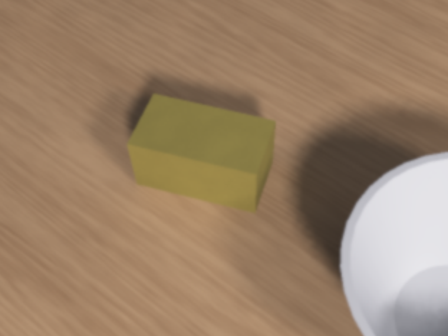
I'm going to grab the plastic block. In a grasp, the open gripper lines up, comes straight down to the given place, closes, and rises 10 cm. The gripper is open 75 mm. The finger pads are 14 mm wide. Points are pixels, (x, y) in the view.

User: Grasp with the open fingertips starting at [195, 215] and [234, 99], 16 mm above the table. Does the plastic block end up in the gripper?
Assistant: Yes.
